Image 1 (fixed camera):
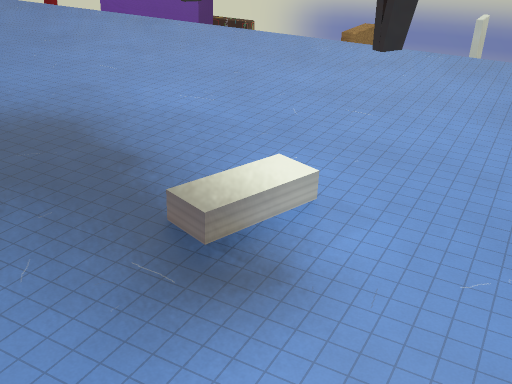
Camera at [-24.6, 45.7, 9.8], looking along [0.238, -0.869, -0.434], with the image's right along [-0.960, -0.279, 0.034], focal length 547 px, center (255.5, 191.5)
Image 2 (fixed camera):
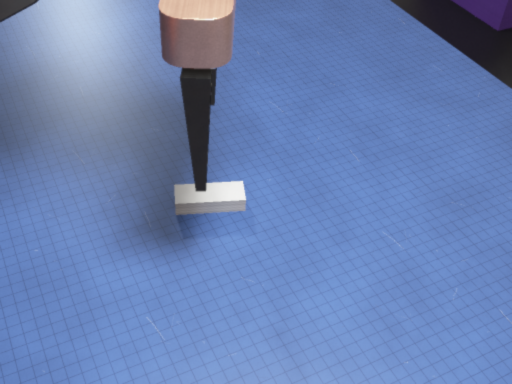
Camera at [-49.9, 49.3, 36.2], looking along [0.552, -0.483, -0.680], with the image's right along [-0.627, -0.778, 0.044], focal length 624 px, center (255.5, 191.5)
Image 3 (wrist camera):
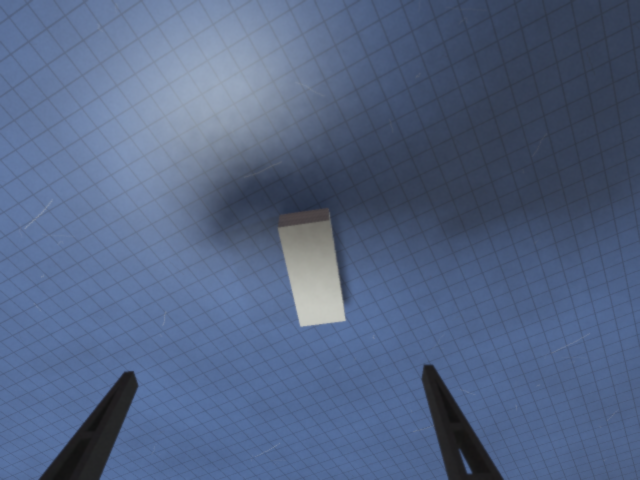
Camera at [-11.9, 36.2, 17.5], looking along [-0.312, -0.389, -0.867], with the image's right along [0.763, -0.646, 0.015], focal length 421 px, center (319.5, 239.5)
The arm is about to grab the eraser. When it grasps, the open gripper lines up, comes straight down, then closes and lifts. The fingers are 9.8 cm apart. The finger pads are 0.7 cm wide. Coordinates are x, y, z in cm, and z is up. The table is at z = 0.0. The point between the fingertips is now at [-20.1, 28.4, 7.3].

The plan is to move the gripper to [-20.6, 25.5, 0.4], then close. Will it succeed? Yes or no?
Yes

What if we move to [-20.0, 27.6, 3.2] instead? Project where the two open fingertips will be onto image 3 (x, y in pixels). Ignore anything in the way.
[187, 313] and [413, 308]

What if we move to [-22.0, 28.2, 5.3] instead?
[127, 365] and [372, 359]

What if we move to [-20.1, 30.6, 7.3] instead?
[81, 343] and [385, 336]

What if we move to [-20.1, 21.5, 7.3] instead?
[275, 468] and [516, 463]

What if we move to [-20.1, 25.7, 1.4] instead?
[224, 313] and [425, 309]

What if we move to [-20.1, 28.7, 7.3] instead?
[129, 374] and [417, 367]
